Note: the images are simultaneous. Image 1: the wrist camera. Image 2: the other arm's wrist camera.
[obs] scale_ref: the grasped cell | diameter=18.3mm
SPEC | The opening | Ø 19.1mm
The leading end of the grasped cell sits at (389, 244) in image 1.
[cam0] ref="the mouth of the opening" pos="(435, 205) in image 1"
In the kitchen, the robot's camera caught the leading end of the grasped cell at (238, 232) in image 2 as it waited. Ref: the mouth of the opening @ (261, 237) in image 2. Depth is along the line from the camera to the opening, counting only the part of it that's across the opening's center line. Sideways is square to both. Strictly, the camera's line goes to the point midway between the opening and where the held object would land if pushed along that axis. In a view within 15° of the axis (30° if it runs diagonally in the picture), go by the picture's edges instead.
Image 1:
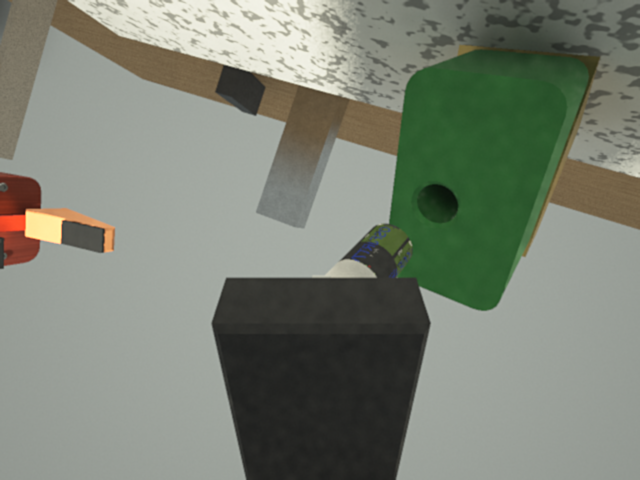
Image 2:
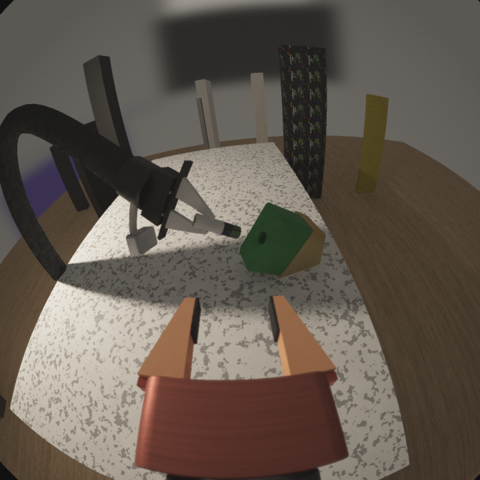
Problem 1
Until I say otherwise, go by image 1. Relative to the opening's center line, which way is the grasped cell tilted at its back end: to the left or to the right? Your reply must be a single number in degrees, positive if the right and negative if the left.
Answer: 3
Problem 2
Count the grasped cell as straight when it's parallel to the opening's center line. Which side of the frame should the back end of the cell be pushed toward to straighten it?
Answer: Left
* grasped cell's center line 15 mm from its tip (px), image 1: (371, 265)
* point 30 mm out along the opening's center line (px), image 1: (406, 235)
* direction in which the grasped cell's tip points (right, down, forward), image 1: [0.54, -0.47, 0.69]
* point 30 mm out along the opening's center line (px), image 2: (244, 233)
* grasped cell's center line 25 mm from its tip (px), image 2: (222, 228)
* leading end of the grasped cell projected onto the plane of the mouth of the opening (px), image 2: (261, 239)
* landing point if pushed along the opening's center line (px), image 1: (432, 202)
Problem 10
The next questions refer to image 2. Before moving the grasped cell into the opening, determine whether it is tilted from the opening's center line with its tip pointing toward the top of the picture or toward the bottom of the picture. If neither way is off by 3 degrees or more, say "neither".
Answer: neither
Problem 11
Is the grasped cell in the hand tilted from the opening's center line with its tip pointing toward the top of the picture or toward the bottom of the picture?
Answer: down
